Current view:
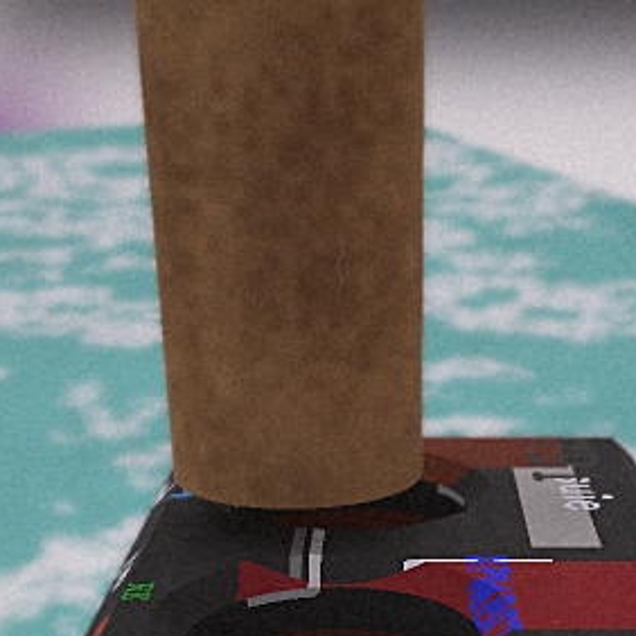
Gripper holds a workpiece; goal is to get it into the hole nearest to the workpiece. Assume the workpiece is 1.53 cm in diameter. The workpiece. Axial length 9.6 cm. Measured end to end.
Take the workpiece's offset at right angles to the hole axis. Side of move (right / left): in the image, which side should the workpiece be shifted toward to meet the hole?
Right

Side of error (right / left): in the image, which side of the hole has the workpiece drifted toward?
Left

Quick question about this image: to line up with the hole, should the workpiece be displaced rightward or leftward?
It should be displaced rightward.

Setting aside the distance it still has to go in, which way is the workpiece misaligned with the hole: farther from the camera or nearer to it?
Nearer
